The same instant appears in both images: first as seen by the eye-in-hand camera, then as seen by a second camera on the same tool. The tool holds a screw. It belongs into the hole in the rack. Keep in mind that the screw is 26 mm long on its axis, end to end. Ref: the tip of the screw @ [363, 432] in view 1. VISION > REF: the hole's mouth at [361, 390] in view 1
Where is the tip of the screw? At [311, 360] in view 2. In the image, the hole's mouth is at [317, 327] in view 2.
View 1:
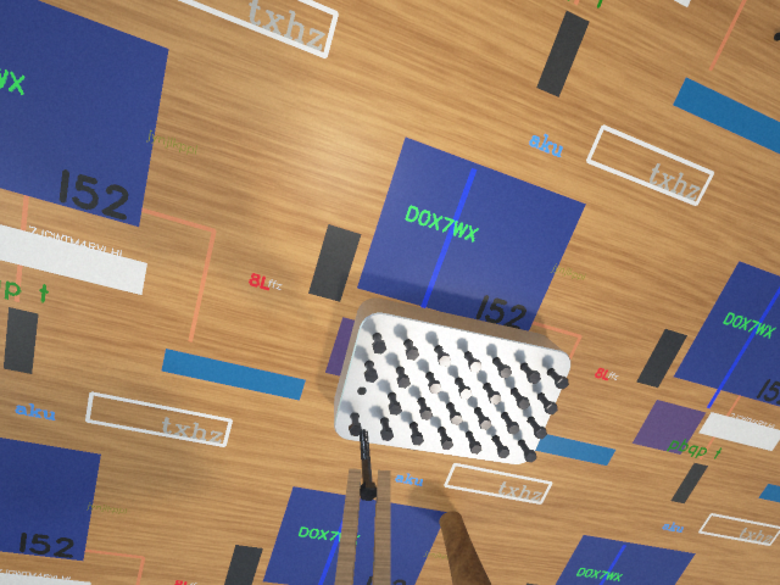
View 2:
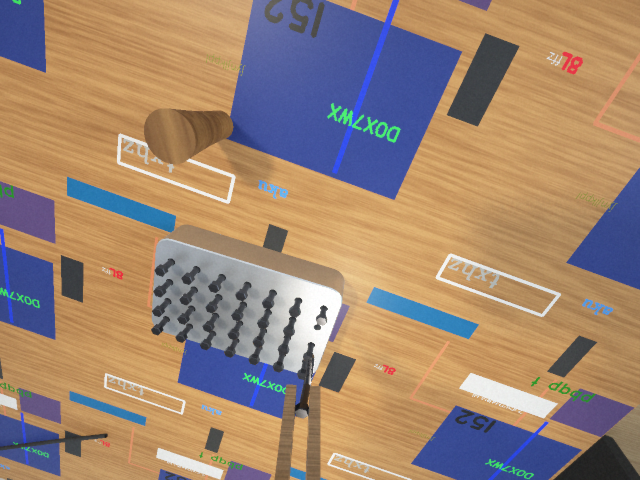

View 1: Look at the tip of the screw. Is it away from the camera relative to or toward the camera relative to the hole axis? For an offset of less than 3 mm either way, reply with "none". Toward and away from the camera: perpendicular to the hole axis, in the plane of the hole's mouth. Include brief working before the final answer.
View 1: tip at [363, 432], hole at [361, 390]
View 2: tip at [311, 360], hole at [317, 327]
Let g be the gap along the axis, d the offset away from view 1's camera, and s the offset to the right in view 1
s ≈ -1.0 mm
In view 1 it looks 13.7 mm out along the axis: 0.52 g + 0.85 d = 13.7
In view 2 it looks 13.4 mm out along the axis: 0.64 g - 0.75 d + 0.18 s = 13.4
Solving: g = 23.4 mm, d = 1.8 mm
Answer: none
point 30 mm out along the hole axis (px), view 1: [367, 440]
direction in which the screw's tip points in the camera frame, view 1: [-0.11, -0.34, 0.93]
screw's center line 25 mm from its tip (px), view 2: [302, 410]
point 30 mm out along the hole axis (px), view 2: [307, 375]
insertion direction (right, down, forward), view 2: [0.13, -0.41, 0.90]
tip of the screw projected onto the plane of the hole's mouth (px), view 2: [319, 324]
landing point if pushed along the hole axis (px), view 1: [359, 395]

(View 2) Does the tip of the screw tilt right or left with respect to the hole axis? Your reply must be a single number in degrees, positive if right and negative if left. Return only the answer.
0

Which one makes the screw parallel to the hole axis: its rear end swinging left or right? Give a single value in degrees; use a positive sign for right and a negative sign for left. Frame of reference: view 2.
0

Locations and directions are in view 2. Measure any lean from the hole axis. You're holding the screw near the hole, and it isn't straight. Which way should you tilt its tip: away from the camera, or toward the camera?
toward

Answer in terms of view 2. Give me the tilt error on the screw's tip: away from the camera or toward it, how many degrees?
Away from the camera, 3°
